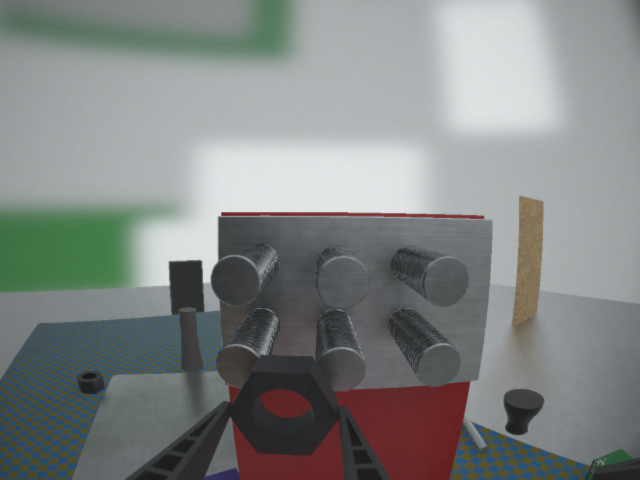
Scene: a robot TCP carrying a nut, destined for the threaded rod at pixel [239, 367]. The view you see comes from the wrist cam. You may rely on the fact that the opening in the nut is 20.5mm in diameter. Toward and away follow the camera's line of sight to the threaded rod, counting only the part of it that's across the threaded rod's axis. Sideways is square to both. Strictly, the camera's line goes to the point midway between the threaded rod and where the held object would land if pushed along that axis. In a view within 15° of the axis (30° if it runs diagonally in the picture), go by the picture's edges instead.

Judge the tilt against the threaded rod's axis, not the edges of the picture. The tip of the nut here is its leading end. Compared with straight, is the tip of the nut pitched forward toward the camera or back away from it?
The tip is pitched back away from the camera.
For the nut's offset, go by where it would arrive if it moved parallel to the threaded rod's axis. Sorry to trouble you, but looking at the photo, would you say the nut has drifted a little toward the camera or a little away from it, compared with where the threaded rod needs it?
away
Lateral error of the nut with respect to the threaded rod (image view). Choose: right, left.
Right
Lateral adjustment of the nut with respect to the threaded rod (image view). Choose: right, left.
Left
